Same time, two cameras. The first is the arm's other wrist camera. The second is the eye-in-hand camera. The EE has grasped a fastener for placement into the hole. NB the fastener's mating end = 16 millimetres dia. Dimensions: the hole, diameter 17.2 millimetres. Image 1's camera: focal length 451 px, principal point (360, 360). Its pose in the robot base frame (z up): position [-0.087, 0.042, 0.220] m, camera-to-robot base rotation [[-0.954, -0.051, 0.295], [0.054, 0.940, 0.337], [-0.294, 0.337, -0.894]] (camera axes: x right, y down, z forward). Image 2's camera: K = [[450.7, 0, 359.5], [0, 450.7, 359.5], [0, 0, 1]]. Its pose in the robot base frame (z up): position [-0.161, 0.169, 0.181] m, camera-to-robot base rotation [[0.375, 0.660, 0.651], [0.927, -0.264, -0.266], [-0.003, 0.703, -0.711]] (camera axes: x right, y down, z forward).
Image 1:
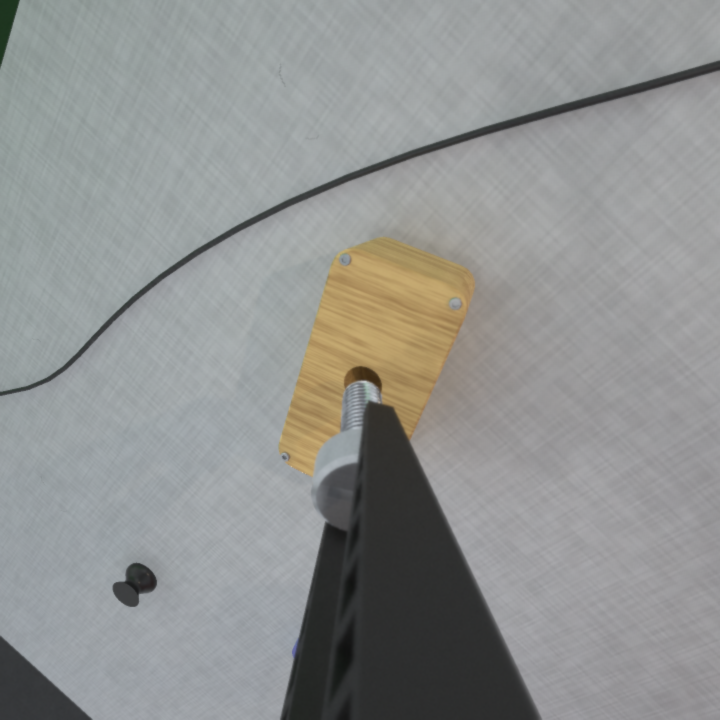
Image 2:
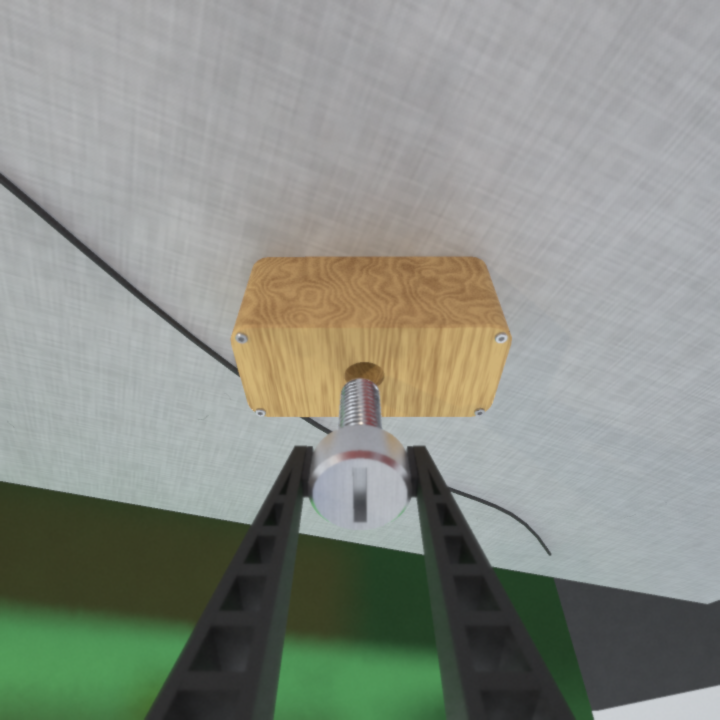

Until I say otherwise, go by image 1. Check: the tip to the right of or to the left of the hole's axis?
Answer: Right
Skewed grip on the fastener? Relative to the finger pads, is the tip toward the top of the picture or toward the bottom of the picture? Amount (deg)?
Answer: 0°
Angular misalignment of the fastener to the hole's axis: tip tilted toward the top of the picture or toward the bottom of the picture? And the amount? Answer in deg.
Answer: 6° up
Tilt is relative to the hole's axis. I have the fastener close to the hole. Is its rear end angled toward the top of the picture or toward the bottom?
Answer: Bottom
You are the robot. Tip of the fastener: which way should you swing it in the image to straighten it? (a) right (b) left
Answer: a
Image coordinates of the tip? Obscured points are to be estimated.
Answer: (362, 396)
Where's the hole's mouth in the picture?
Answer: (362, 384)
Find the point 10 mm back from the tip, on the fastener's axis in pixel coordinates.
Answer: (362, 410)
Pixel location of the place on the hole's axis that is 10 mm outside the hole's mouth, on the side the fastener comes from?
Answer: (355, 394)
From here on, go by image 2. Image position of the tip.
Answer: (359, 394)
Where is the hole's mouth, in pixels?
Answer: (364, 376)
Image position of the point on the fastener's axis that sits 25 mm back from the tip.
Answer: (359, 431)
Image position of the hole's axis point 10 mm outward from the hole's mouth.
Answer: (364, 393)
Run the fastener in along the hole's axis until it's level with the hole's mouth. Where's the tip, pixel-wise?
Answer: (360, 370)
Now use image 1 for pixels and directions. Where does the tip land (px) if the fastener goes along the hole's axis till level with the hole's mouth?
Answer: (371, 384)
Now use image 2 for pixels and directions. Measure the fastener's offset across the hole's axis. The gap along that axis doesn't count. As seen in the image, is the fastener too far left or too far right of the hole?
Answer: Too far left
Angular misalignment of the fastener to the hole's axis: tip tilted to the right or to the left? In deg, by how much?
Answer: 0°
